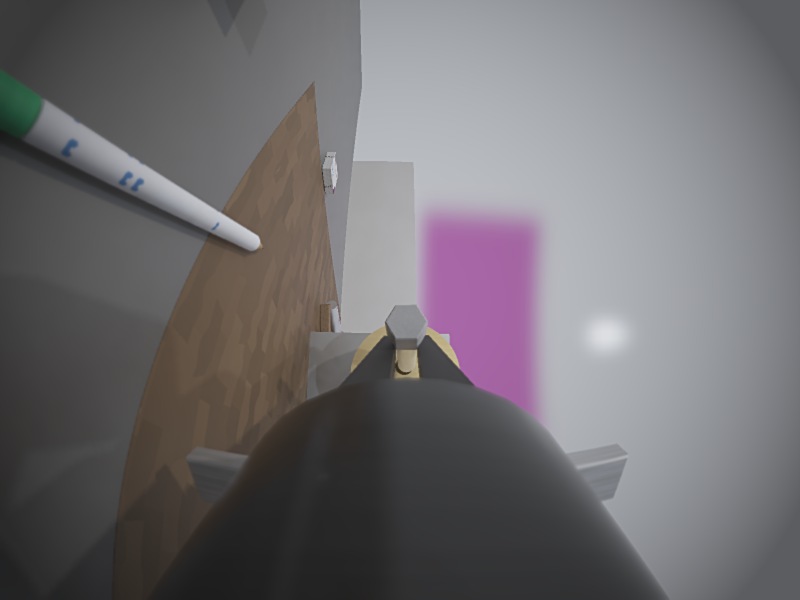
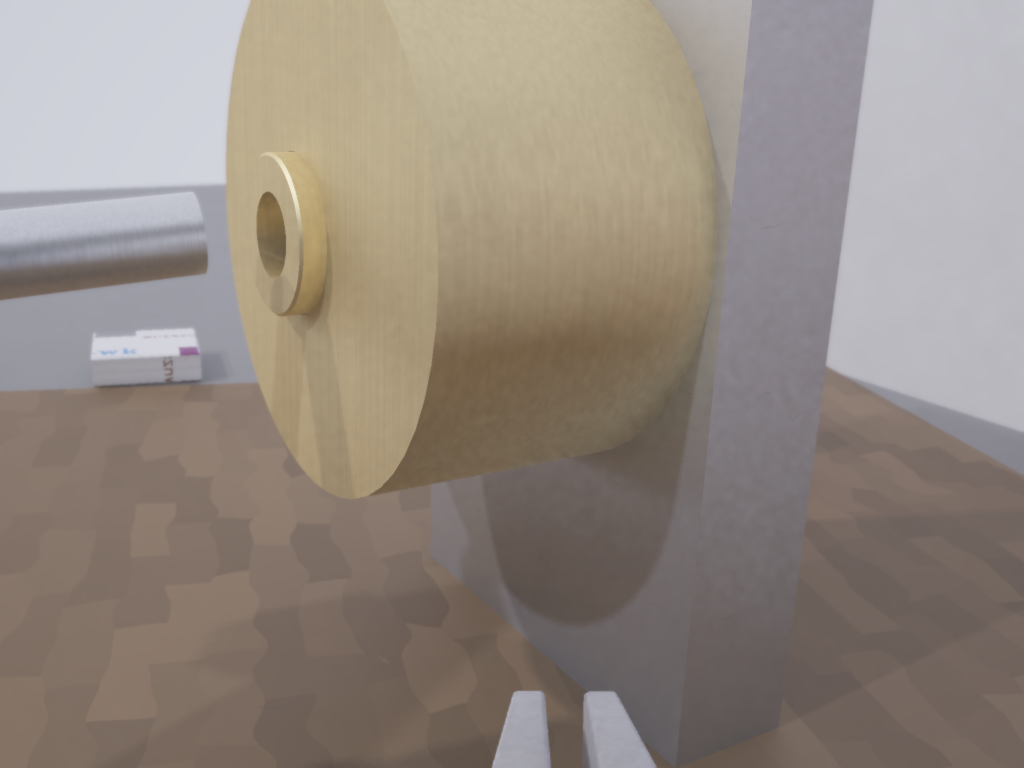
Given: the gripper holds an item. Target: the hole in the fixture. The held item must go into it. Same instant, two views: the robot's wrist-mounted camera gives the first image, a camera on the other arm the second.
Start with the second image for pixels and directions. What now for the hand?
Swing the item's back end 3.5° up in the image and 6.0° closer to the camera, pivoting on its tip. Shift the item 0.8 mm down in the image. Then slide it straight in.
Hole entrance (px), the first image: (404, 366)
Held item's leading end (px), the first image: (406, 363)
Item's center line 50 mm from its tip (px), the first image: (406, 338)
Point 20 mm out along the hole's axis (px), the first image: (406, 360)
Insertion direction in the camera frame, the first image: [-0.06, 0.35, 0.94]
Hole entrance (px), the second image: (270, 235)
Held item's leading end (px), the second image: (198, 233)
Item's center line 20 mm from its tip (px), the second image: (37, 251)
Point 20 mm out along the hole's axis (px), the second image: (121, 243)
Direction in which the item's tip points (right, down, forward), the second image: [0.90, -0.17, 0.41]
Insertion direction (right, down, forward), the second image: [0.85, -0.12, 0.51]
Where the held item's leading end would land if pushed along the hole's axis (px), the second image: (270, 229)
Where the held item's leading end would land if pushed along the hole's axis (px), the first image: (405, 366)

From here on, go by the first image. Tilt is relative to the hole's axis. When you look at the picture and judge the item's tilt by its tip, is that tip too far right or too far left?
The tip is too far right.

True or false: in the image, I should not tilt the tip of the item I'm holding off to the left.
False
